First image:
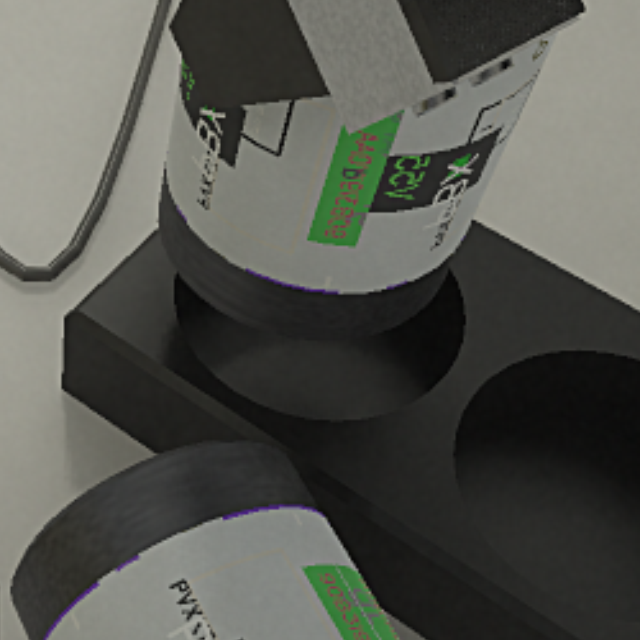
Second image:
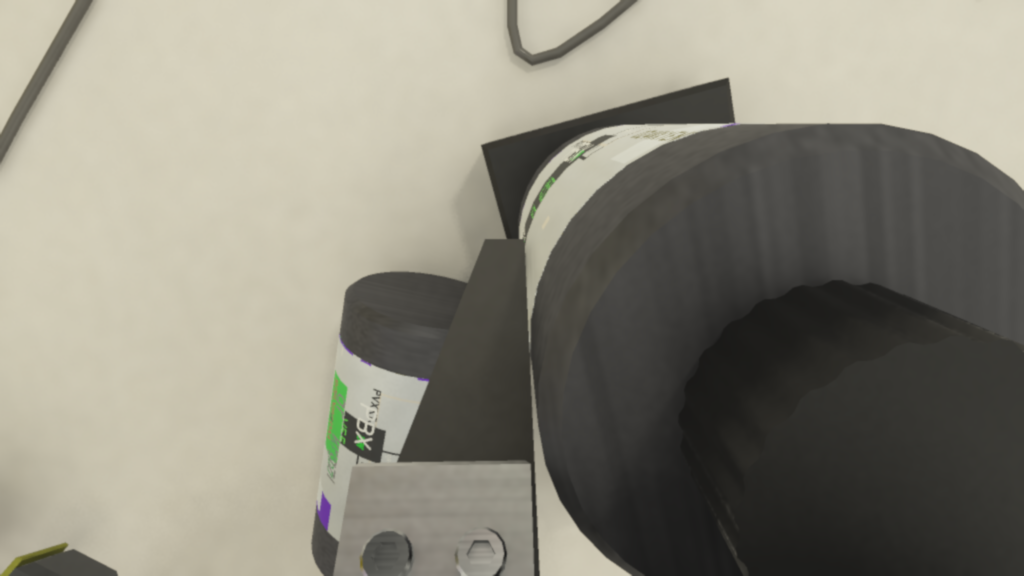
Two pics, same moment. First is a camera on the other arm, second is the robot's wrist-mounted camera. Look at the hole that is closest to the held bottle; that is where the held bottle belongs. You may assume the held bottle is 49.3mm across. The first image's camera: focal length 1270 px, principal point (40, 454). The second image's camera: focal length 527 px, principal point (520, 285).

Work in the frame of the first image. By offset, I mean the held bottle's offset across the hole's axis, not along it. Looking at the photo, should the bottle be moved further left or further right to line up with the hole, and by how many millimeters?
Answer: Further right, 6.0 mm

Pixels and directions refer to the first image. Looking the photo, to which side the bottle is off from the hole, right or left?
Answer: Left

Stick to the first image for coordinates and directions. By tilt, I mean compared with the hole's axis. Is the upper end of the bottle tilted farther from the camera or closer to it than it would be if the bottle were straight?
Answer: farther
